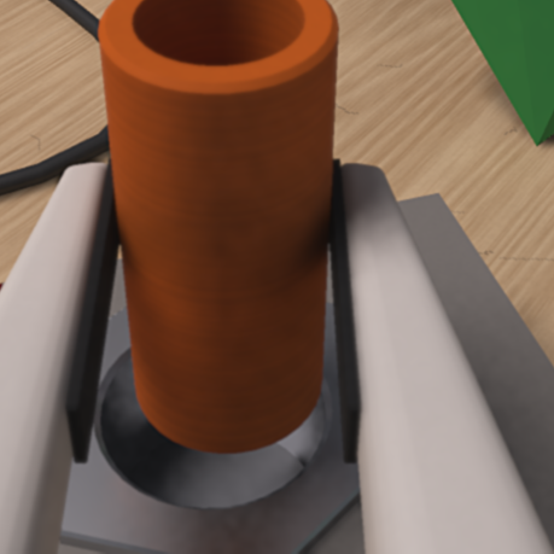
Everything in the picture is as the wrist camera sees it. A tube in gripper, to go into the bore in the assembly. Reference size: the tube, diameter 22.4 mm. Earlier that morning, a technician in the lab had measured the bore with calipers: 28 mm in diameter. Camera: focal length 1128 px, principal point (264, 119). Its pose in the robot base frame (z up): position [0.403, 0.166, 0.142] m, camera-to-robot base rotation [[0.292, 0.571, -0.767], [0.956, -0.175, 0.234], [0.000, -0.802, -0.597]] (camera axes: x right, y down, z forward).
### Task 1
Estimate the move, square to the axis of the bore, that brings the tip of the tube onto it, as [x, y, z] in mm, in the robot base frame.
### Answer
[-1.8, -1.7, 0.0]

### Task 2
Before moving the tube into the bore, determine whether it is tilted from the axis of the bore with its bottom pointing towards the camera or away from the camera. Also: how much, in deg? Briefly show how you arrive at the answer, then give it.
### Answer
If it were straight, the tube would be seen about 41° from end-on
It's seen about 40° from end-on
Its top leans 41 - 40 = 1° towards the camera, so its bottom points away from the camera
=> Away, 1°

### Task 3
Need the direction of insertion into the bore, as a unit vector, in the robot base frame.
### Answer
[0.00, 0.00, -1.00]

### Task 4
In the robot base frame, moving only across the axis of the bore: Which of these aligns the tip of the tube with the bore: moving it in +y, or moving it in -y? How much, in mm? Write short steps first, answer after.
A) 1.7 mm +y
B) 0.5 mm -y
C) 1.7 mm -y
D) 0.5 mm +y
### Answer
Move right ≈ -2.1 mm, along [0.24, 0.97, 0.00]
Move away from the camera ≈ 1.3 mm, along [-0.97, 0.24, 0.00]
y: -2.1 × 0.97 + 1.3 × 0.24 = -1.7 mm
=> C

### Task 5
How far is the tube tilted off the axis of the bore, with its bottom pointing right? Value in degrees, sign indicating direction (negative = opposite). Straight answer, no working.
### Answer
0

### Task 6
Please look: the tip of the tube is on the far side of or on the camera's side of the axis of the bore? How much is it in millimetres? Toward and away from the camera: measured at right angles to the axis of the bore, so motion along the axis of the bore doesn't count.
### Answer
Camera's side, 1.3 mm

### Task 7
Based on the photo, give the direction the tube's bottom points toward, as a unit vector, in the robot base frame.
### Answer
[0.00, 0.00, -1.00]
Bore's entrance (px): (212, 405)
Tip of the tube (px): (228, 375)
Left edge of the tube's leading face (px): (135, 380)
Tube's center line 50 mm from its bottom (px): (218, 19)
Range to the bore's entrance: 14.5 cm
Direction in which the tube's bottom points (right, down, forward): [0.00, 0.80, 0.60]
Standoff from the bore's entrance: 7.0 mm
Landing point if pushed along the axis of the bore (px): (229, 413)
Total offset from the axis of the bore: 2.5 mm
